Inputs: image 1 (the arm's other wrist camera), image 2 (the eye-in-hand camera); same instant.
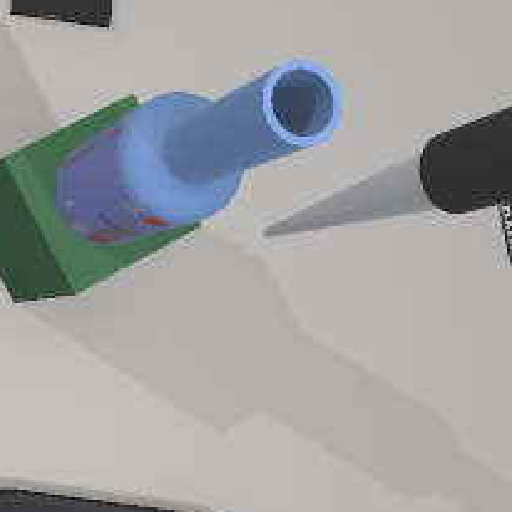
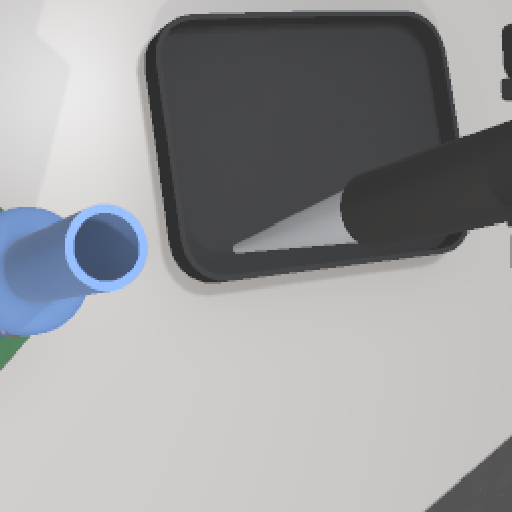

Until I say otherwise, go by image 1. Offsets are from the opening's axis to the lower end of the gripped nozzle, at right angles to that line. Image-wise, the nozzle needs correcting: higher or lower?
Higher
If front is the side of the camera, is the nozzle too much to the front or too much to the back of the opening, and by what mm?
Too much to the front, 15 mm.
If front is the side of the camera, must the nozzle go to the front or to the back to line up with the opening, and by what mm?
To the back, 15 mm.
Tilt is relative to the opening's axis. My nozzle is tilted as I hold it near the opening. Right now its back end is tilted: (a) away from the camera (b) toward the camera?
a
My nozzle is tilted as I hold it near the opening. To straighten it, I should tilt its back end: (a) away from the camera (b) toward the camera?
b
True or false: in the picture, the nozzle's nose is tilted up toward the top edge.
False
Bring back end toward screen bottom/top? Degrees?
Toward screen bottom, 2°
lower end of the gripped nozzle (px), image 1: (267, 232)
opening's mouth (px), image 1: (302, 102)
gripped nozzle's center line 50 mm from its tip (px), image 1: (428, 181)
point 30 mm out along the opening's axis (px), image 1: (386, 64)
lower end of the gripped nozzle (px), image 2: (236, 248)
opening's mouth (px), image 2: (106, 247)
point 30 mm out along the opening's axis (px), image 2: (162, 230)
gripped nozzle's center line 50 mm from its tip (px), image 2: (356, 214)
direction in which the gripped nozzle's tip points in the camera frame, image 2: [-0.22, 0.02, 0.98]
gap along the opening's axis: 1 mm
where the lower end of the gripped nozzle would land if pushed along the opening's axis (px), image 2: (234, 249)
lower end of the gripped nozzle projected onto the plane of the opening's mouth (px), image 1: (264, 233)
